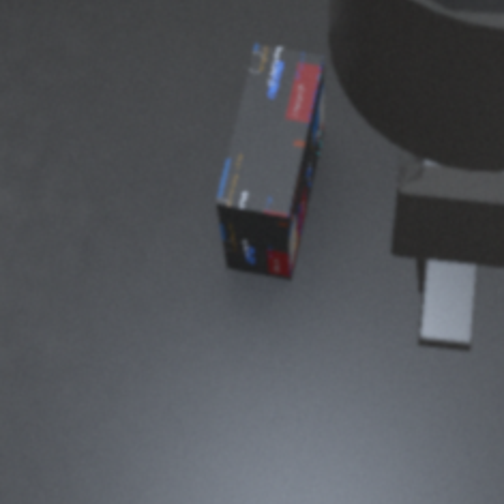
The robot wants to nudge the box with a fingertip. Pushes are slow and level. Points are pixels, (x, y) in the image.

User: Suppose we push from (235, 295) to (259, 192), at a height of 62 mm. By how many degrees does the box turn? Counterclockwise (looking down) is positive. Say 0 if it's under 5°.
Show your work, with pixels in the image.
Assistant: In the image, it goes mostly up.
The center of mass is at (273, 165). Projected to the push's height, it's at (272, 138).
The push's line passes through the center of mass.
Pushing up, through the center of mass, slides it with almost no turn.
Answer: 0
